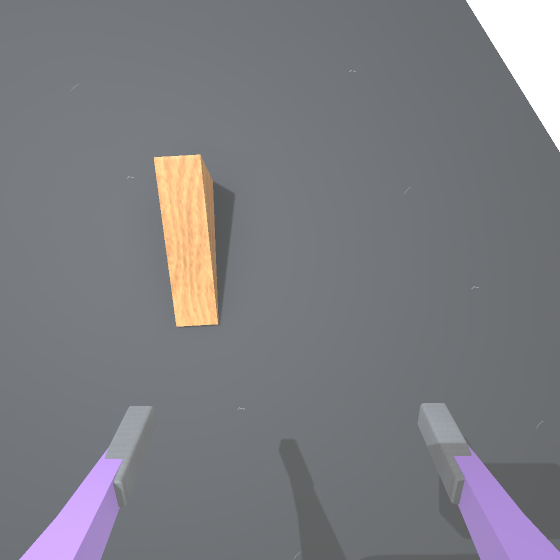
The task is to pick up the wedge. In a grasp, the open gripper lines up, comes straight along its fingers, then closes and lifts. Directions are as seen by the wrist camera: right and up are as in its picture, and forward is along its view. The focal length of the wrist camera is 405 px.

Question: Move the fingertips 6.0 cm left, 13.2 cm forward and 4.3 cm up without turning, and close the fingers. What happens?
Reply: It's held firmly, and lifts cleanly.

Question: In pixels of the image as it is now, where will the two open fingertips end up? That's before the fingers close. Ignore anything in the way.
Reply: [127, 287] and [263, 285]

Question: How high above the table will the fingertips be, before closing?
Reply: 0.7 cm
